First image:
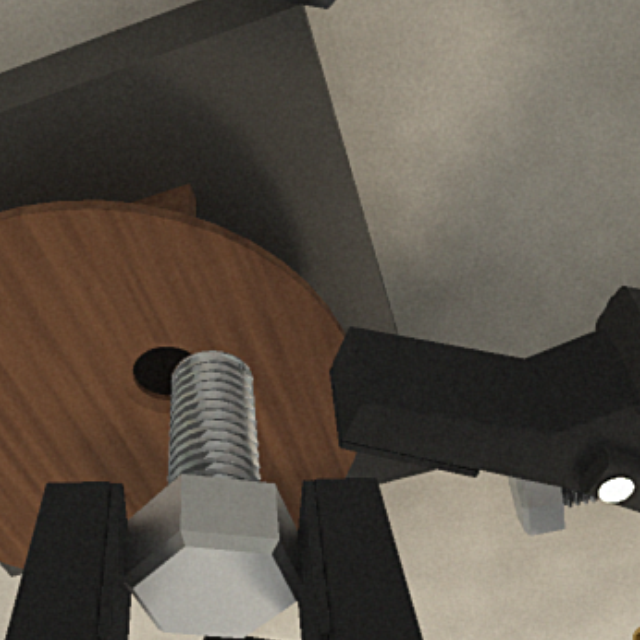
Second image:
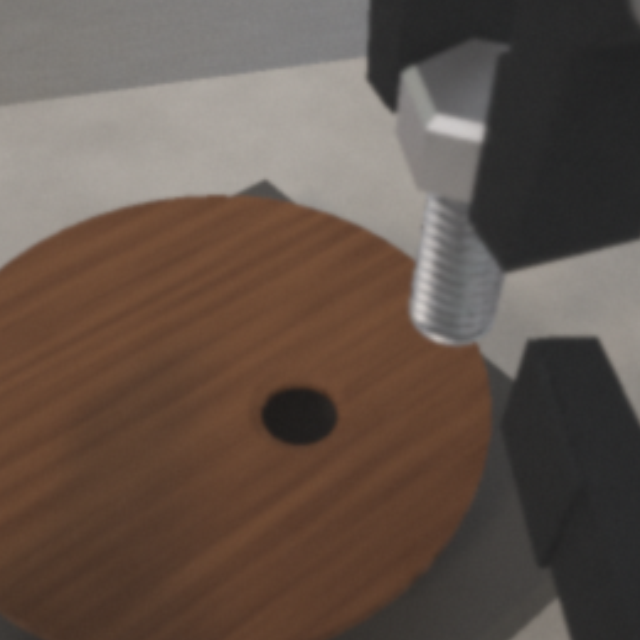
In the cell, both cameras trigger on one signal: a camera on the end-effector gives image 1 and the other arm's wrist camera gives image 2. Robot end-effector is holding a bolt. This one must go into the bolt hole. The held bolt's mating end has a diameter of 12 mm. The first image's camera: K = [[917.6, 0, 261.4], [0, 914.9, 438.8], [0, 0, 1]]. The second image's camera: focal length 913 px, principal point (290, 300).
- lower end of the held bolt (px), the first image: (212, 380)
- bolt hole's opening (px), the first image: (167, 379)
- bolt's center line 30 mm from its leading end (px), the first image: (215, 544)
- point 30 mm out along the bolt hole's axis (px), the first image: (162, 508)
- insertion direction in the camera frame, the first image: [-0.05, -0.70, 0.71]
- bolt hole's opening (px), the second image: (299, 408)
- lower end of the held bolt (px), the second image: (450, 315)
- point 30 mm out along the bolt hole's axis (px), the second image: (302, 272)
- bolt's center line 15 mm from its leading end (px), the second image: (467, 235)
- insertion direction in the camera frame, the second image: [-0.01, 0.69, 0.72]
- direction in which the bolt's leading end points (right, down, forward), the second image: [-0.01, 0.69, 0.72]
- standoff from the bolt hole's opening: 23 mm
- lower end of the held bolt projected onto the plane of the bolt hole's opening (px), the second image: (431, 413)
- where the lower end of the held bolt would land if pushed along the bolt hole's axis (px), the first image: (210, 287)
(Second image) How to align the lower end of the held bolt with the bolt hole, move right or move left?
left
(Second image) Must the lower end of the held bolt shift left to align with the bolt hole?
yes
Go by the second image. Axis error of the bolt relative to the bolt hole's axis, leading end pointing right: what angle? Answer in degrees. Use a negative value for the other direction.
0
